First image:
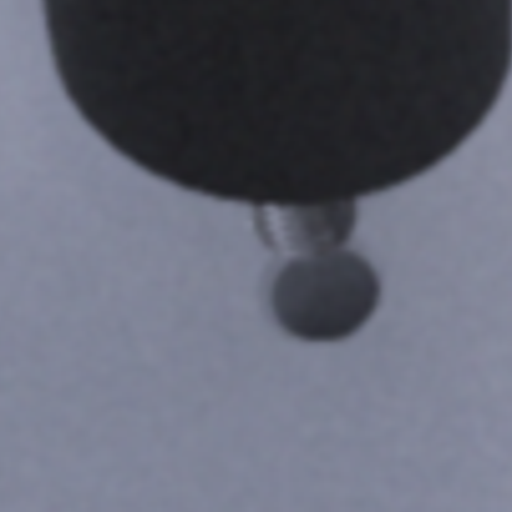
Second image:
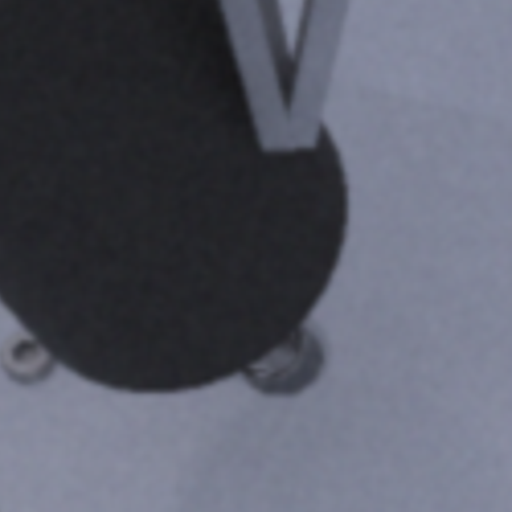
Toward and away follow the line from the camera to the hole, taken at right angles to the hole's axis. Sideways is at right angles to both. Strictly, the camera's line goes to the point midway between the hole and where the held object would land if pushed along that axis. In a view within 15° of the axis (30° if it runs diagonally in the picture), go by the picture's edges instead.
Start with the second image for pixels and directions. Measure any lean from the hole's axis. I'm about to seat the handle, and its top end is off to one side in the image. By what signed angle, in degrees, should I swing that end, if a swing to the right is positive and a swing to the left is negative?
12°
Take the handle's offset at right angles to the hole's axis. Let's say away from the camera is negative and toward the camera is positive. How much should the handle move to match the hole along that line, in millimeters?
-2.7 mm
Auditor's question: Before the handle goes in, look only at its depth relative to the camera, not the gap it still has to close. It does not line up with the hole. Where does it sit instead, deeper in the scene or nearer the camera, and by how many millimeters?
Nearer the camera, 2.7 mm
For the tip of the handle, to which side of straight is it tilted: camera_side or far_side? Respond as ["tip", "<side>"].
["tip", "far_side"]
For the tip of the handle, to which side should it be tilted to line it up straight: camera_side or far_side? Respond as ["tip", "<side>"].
["tip", "camera_side"]
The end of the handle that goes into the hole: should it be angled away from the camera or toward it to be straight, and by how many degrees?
Toward the camera, 3°
